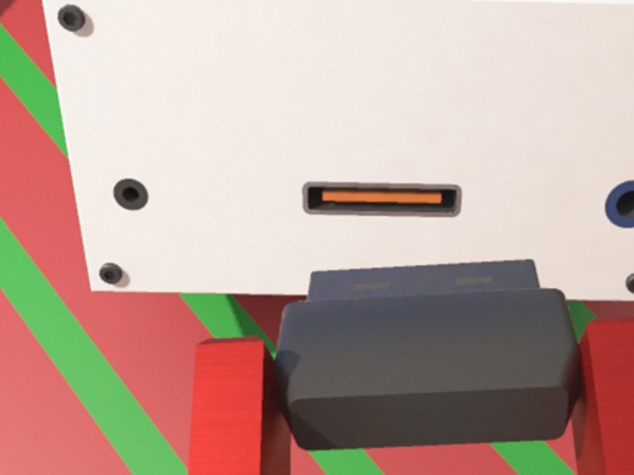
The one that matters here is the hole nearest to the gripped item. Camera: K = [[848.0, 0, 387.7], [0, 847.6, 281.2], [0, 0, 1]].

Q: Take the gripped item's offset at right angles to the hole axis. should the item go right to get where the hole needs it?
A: no
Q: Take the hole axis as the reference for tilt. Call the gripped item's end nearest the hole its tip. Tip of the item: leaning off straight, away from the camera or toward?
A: Toward
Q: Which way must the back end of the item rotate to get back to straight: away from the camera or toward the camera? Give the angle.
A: Toward the camera, 7.2°
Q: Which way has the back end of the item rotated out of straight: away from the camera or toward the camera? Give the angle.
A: Away from the camera, 7.2°
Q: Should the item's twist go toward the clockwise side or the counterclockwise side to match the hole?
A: clockwise
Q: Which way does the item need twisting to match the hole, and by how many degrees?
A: Clockwise, 5.5°
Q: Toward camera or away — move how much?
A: 14.7 mm away from the camera.
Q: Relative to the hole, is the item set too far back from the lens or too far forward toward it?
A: Too far forward toward the lens, 14.7 mm.
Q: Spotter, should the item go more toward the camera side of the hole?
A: No
